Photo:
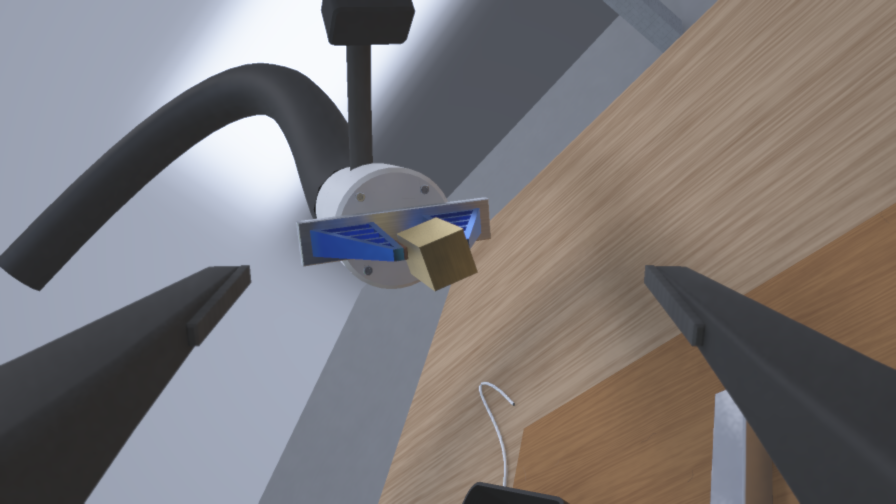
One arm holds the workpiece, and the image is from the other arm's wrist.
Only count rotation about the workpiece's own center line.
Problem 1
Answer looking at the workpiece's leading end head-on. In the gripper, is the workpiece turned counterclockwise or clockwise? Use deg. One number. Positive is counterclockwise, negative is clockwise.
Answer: +15
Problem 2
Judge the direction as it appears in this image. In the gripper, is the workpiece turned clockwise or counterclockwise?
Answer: Counterclockwise
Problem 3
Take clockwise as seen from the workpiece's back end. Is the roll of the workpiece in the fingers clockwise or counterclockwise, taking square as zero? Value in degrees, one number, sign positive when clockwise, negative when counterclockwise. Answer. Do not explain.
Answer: +15
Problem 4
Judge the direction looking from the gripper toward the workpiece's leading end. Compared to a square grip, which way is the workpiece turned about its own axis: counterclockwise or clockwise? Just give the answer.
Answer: Clockwise
